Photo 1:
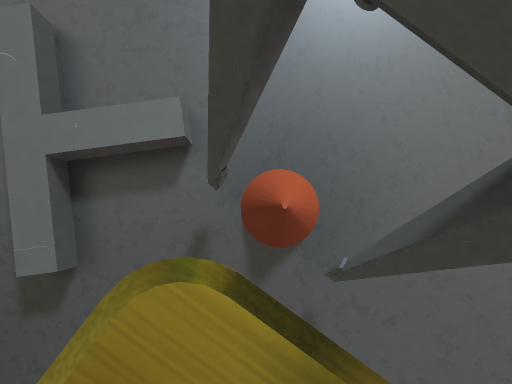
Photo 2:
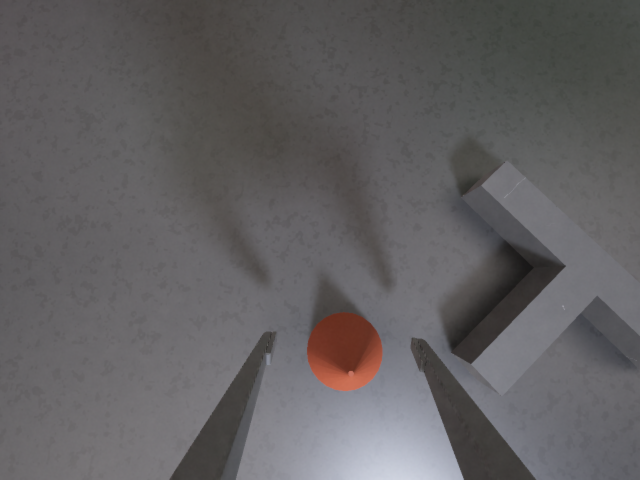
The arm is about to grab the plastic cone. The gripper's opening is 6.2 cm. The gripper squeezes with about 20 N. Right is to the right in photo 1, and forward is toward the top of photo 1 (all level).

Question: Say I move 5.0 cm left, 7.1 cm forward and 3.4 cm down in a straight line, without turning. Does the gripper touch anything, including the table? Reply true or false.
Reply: true
